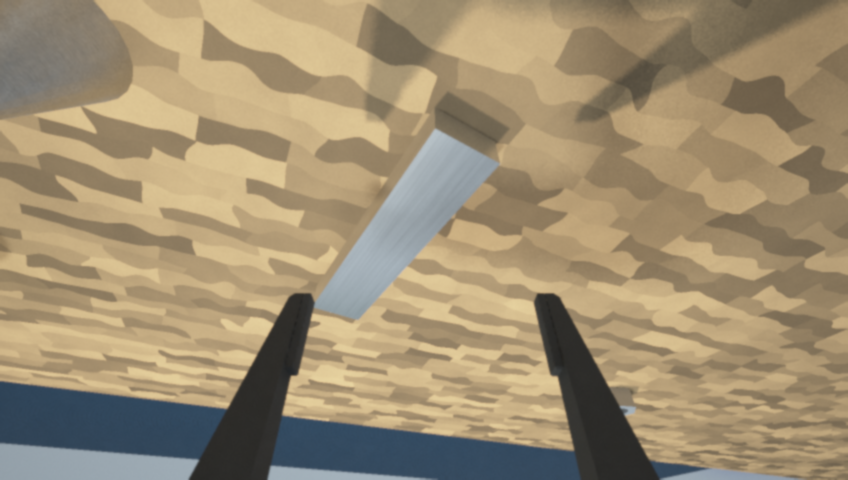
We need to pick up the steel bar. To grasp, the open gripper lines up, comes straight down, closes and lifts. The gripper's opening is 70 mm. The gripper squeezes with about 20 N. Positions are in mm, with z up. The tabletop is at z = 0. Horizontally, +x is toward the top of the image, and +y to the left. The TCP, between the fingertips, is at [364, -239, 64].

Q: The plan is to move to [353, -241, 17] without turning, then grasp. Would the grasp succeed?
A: No.
